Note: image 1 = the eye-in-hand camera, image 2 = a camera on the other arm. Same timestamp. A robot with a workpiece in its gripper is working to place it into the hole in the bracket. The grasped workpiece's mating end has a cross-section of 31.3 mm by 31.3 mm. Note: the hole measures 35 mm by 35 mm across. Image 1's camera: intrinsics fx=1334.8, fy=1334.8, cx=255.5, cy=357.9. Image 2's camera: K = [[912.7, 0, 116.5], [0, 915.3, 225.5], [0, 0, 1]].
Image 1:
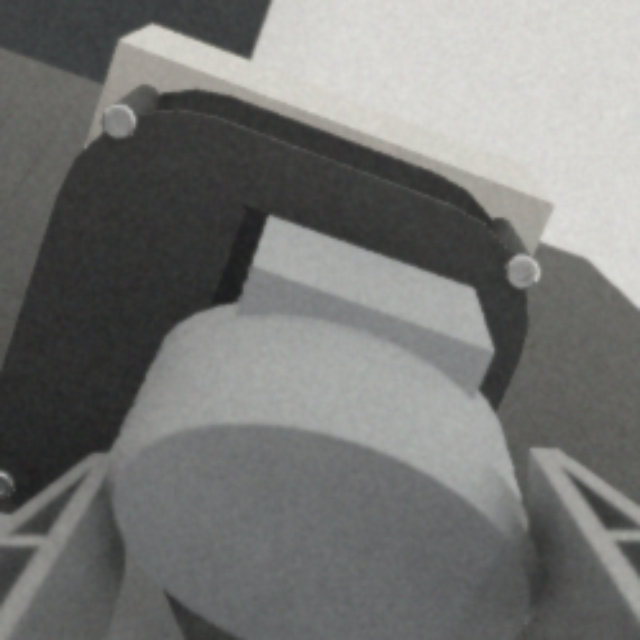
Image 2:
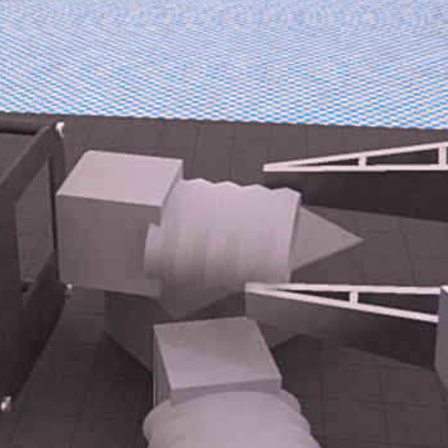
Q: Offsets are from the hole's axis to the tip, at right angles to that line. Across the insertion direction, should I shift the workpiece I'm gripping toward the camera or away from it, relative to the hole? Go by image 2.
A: I should shift it away from the camera.

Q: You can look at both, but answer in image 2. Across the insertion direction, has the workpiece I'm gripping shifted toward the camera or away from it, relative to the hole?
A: It has shifted toward the camera.

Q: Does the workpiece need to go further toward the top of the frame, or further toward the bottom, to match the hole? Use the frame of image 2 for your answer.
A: Further toward the bottom

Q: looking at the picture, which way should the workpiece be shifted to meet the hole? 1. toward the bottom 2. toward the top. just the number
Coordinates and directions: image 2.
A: 1
